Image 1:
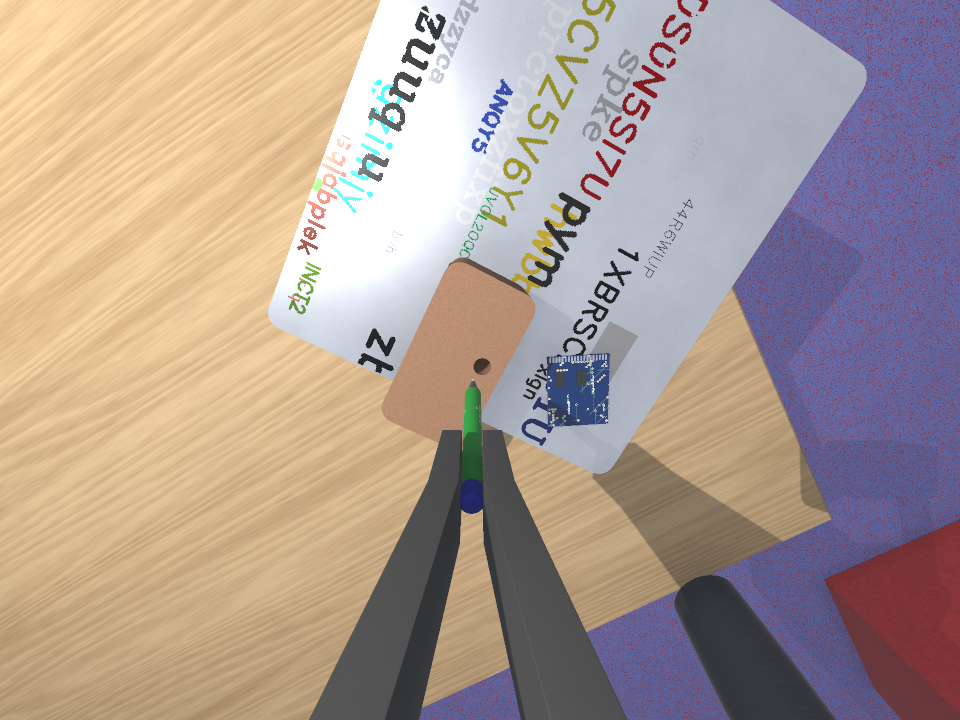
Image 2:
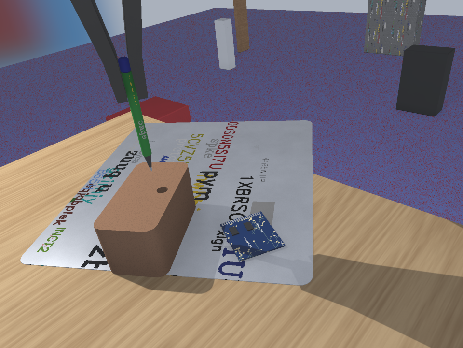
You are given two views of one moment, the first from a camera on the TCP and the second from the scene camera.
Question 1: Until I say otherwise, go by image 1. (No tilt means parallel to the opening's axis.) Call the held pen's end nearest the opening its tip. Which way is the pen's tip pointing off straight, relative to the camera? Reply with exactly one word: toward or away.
toward
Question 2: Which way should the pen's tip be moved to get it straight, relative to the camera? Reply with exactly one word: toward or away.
away
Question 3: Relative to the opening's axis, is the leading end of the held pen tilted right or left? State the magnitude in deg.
0 degrees
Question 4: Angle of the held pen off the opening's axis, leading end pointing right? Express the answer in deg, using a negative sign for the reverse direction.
0
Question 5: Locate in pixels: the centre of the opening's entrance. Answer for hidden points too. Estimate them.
(482, 366)
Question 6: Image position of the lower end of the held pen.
(473, 379)
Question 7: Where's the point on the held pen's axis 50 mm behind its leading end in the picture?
(472, 432)
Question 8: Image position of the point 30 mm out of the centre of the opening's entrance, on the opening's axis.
(483, 385)
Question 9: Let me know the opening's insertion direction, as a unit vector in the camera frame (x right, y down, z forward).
[-0.01, -0.29, 0.96]
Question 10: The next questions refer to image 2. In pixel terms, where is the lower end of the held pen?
(151, 171)
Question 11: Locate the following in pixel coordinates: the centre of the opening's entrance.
(162, 189)
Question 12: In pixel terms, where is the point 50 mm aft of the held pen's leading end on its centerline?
(137, 115)
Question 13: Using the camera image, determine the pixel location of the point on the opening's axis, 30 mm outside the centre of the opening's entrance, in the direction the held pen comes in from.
(154, 158)
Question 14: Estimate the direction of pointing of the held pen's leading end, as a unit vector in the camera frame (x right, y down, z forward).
[0.08, 0.80, 0.60]
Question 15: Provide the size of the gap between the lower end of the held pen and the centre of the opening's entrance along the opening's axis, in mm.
20.1 mm
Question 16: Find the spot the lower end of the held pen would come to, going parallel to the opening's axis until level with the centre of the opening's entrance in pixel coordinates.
(156, 191)
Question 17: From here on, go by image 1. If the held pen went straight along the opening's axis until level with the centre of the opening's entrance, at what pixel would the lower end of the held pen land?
(473, 367)
